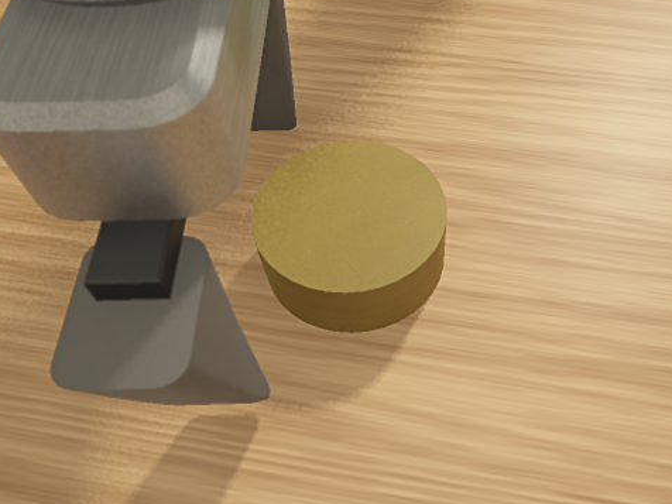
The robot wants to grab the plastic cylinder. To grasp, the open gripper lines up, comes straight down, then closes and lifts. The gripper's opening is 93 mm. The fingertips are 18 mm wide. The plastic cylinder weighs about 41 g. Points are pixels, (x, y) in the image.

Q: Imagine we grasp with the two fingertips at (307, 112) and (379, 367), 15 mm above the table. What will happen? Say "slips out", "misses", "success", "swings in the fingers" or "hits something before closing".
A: success
